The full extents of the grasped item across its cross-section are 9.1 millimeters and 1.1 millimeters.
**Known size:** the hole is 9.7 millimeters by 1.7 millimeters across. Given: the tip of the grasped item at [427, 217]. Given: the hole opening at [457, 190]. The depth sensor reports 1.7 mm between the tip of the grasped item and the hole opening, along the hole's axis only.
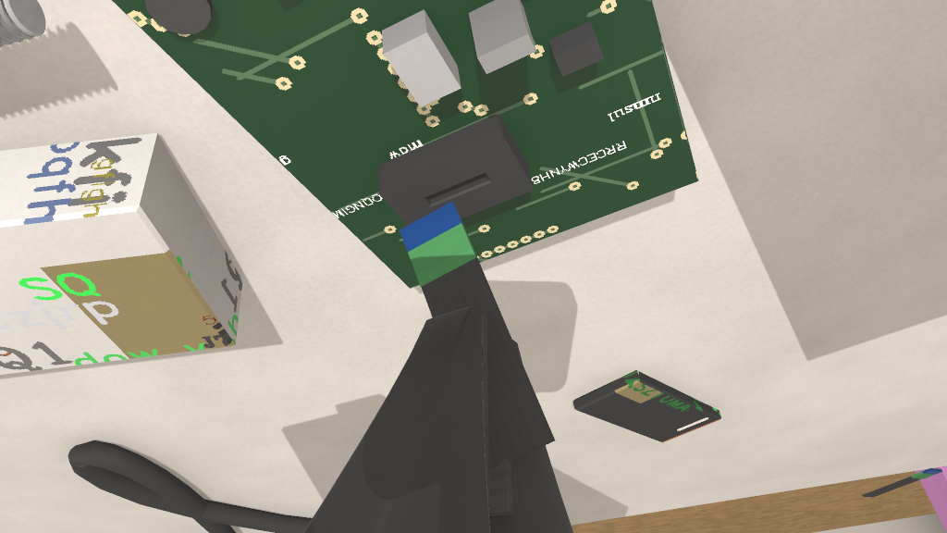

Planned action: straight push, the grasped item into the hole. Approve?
Not yet. Swing the grasped item's back end 14° left and 9° to the near side, pivoting on its tip. Move the grasped item 5 mm right and 3 mm to the near side. Then push it straight in.

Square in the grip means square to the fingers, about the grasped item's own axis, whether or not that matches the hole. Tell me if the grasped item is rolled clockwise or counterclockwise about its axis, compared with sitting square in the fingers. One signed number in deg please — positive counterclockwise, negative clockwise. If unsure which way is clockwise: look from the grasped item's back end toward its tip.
-7
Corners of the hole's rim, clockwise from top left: [425, 199], [484, 174], [489, 181], [430, 205]
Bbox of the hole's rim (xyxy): [425, 174, 489, 205]
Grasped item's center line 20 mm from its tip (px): [474, 335]
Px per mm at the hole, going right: 6.8
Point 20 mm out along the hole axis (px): [472, 303]
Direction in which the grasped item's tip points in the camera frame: [-0.35, -0.83, 0.43]
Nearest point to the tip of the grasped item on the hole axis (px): [458, 198]
